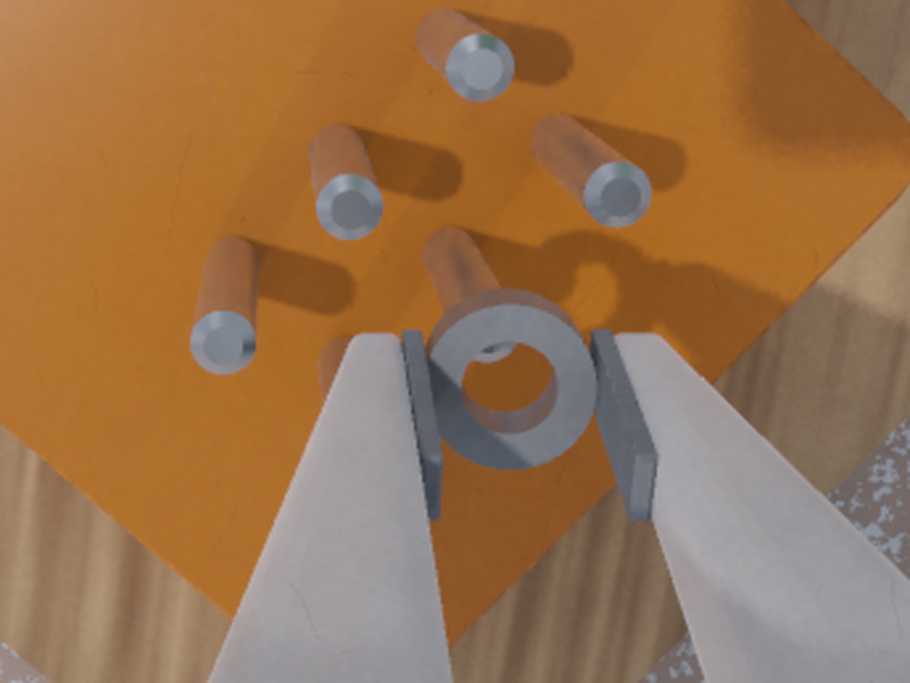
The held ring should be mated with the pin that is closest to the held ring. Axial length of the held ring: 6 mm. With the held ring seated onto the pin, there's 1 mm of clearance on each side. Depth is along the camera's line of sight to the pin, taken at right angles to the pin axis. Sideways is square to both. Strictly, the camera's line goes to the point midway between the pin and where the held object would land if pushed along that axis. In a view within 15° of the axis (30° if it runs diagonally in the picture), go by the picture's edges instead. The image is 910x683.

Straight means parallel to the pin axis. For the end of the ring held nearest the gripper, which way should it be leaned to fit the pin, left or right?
right
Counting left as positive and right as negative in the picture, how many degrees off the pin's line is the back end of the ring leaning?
4°
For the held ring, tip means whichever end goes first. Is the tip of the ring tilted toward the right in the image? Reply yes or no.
yes
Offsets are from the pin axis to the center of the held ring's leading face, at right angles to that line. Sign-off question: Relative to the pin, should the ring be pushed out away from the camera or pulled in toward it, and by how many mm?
In toward the camera, 1.1 mm
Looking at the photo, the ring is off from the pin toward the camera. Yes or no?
No
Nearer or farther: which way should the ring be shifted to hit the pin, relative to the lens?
Nearer
